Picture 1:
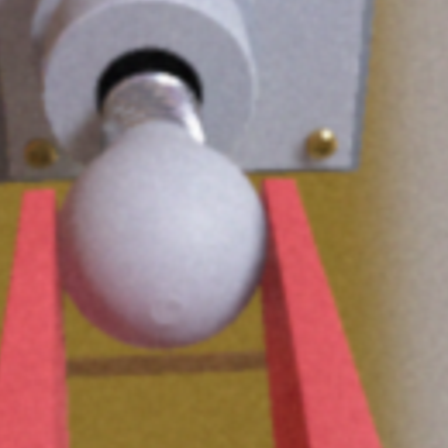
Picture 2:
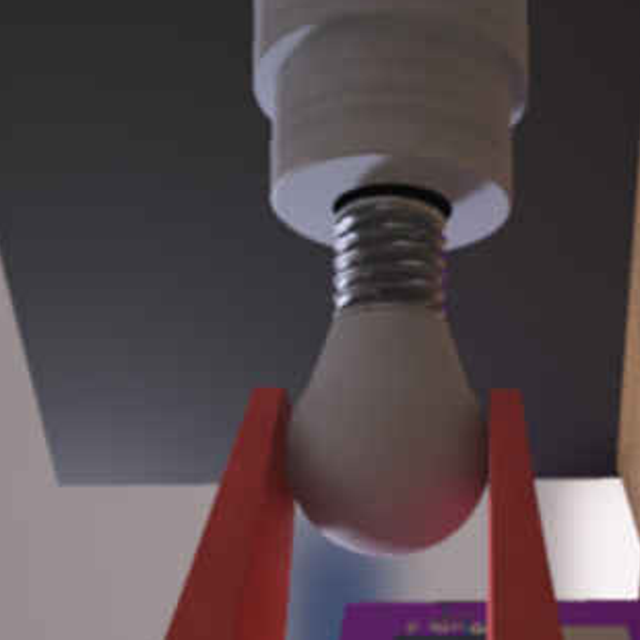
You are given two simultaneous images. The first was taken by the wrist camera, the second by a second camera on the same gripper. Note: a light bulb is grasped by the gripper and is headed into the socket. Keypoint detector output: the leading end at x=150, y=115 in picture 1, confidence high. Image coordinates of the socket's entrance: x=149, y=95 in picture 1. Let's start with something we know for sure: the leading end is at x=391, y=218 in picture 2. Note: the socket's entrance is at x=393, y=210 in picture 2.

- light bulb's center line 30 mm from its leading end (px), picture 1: x=163, y=272
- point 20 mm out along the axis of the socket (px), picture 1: x=154, y=188
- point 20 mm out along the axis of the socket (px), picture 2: x=393, y=390
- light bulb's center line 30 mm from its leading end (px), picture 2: x=388, y=499
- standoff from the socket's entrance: 1.8 mm
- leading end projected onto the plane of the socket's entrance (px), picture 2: x=391, y=203
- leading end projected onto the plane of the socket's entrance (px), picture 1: x=149, y=108

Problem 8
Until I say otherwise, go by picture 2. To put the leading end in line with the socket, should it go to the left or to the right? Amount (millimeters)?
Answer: right, 0.2 mm
